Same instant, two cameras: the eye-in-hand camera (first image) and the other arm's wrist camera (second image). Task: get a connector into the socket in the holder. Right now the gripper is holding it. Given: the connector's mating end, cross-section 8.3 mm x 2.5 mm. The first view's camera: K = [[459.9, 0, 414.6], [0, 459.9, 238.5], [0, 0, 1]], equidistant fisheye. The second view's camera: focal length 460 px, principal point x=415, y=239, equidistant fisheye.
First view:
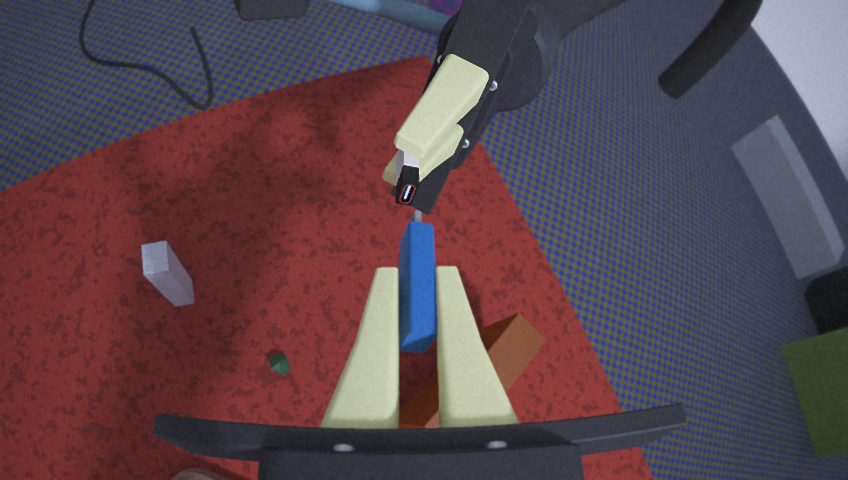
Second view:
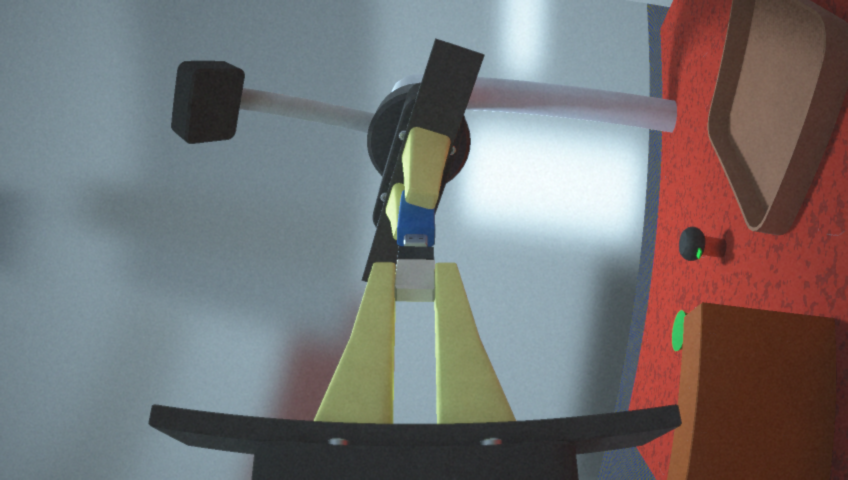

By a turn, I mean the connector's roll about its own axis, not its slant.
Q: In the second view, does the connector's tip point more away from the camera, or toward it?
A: Toward
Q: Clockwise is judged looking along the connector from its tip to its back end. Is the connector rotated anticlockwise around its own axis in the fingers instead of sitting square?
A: Yes
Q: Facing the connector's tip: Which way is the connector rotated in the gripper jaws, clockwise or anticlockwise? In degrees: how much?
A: Anticlockwise, 16 degrees
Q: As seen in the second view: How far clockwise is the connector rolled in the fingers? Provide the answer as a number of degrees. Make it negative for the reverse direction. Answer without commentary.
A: -16
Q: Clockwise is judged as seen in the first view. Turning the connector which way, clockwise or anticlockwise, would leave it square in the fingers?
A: Anticlockwise
